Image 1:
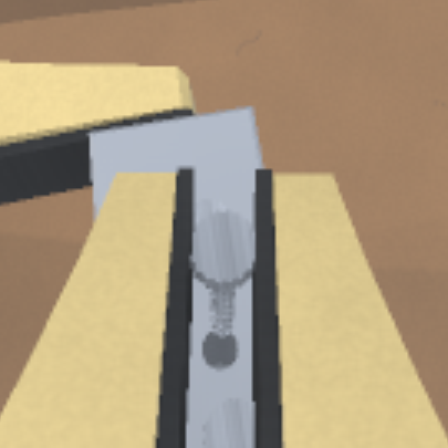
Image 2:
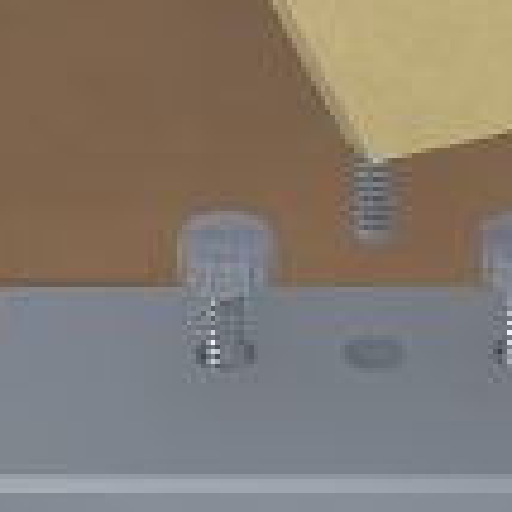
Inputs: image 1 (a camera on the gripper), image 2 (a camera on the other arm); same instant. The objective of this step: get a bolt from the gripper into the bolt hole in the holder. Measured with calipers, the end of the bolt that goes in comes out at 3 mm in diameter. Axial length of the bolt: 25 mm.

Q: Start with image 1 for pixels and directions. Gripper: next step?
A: It's lined up and straight, so guide it straight in.
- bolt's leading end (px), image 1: [222, 323]
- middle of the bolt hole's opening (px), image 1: [220, 349]
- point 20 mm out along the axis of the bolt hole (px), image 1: [220, 297]
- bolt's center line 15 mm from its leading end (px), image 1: [223, 279]
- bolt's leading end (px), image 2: [373, 232]
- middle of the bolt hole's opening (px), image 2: [374, 352]
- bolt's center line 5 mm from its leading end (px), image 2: [373, 170]
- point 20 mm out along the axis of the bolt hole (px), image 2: [377, 104]
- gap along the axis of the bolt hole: 10 mm
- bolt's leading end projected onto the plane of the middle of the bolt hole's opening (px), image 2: [372, 350]
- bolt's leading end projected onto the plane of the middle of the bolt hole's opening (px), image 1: [221, 347]
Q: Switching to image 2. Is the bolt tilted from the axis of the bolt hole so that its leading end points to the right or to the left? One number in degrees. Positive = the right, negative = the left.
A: 1
